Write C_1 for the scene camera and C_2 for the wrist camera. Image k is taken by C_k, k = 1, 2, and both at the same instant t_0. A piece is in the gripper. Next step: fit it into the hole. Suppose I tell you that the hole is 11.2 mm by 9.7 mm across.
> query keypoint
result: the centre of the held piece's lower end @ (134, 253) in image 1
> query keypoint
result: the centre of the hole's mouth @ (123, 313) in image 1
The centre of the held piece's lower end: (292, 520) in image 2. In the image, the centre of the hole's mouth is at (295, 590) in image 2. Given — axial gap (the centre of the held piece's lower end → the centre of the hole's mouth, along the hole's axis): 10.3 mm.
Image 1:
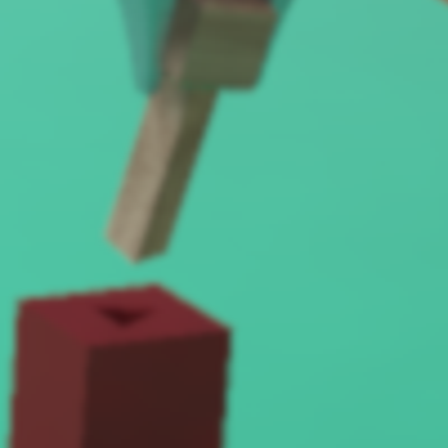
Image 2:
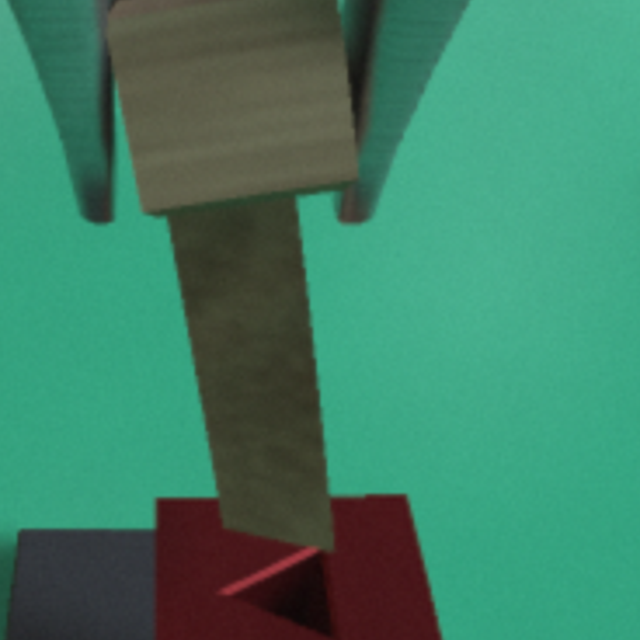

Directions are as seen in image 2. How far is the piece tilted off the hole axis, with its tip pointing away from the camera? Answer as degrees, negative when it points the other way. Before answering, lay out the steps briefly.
If it were straight, the piece would be seen about 42° from end-on
It's seen about 50° from end-on
Its top leans 50 - 42 = 8° away from the camera, so its tip points toward the camera
So: -8
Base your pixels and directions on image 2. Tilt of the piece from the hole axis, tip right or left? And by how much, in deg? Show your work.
Tip at (292, 520)
30 mm back along its center line: (249, 207)
If it were straight, that would be at (330, 231)
The difference has a component of 84.8 px left
At about 13.86 px/mm, that's 84.8 / 13.86 = 6.1 mm
Its top leans asin(6.1 / 30) = 12° that way, so its tip points right
So: 12° right
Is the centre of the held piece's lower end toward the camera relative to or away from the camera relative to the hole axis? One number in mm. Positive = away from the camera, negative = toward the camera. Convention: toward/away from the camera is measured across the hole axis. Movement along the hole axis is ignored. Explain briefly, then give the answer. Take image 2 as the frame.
Image 2: tip at (292, 520), hole at (295, 590)
Image 1: tip at (134, 253), hole at (123, 313)
Let g be the gap along the axis, d the offset away from image 2's camera, and s the offset to the right in image 2
s ≈ -1.2 mm
In image 2 it looks 6.1 mm out along the axis: 0.62 g + 0.79 d + 0.01 s = 6.1
In image 1 it looks 10.0 mm out along the axis: 0.95 g - 0.31 d - 0.1 s = 10.0
Solving: g = 10.3 mm, d = -0.3 mm
So: -0.3
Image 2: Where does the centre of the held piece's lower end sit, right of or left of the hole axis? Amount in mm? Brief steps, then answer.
Tip at (292, 520), hole at (295, 590)
Gap along the axis ≈ 10.3 mm
Pushed straight in, it lands at (282, 591)
Its miss has a component of 12.6 px left
Scale that way ≈ 10.25 px/mm
Offset = 12.6 / 10.25 = 1.2 mm
So: 1.2 mm left
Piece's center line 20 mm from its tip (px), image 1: (170, 144)
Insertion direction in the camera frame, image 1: [-0.02, 0.95, 0.31]
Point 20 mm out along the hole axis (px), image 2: (318, 442)
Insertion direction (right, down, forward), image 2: [0.00, 0.80, 0.61]
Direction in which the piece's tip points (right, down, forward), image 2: [0.18, 0.87, 0.46]
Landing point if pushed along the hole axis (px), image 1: (130, 312)
